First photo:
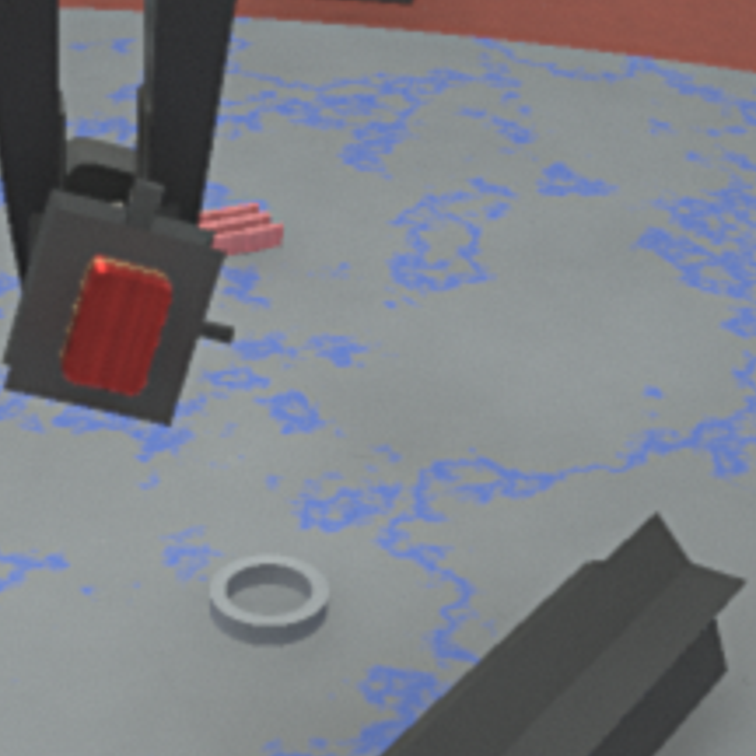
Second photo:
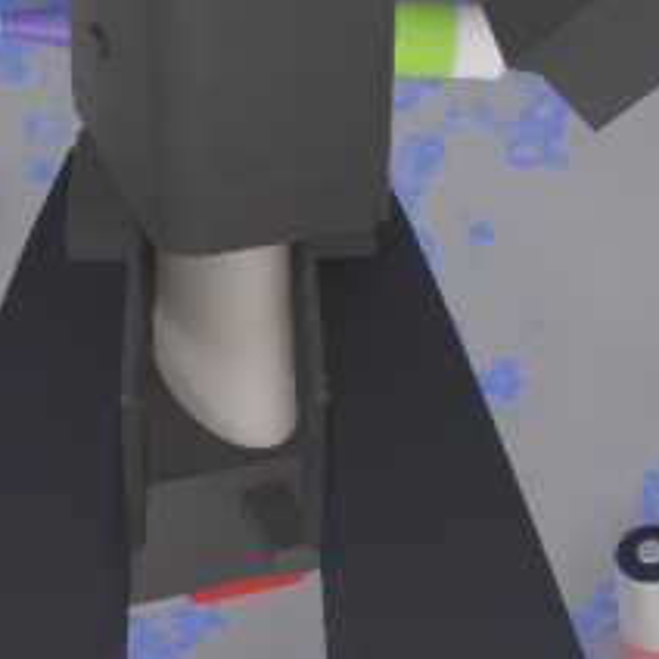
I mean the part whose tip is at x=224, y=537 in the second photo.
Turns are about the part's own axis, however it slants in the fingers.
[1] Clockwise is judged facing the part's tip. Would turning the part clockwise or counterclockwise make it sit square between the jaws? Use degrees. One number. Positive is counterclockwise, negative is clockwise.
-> +17.7

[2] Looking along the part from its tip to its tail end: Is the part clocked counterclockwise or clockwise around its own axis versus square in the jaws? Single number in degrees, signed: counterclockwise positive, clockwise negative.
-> -17.7
